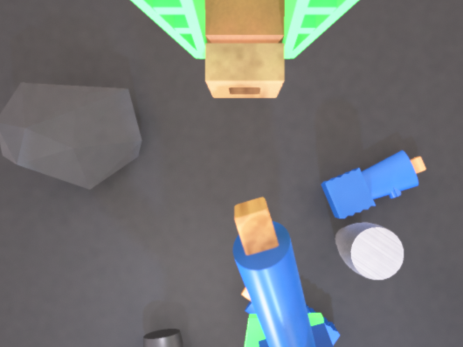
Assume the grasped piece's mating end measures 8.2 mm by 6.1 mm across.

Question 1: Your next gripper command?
Swing the grasped piece's back end 17° left and 12° towards the camera, pivoting on its leading end. Move the grasped piece 1 mm left and 20 mm away from the camera. Then slide it straight in.
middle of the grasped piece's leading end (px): [249, 207]
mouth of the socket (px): [244, 91]
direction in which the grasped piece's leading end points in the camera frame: [-0.29, -0.93, -0.23]
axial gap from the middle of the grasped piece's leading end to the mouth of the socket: 24 mm
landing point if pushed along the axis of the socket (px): [250, 69]
